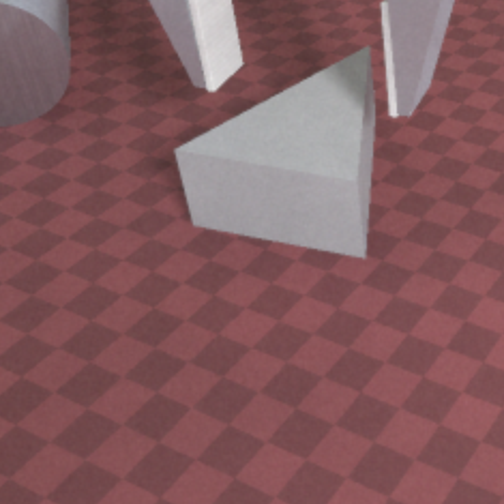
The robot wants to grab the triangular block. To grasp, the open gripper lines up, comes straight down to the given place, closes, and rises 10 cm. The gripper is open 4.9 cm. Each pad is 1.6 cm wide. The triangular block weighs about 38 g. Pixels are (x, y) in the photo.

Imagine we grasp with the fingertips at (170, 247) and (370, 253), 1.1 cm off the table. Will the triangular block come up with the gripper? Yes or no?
No
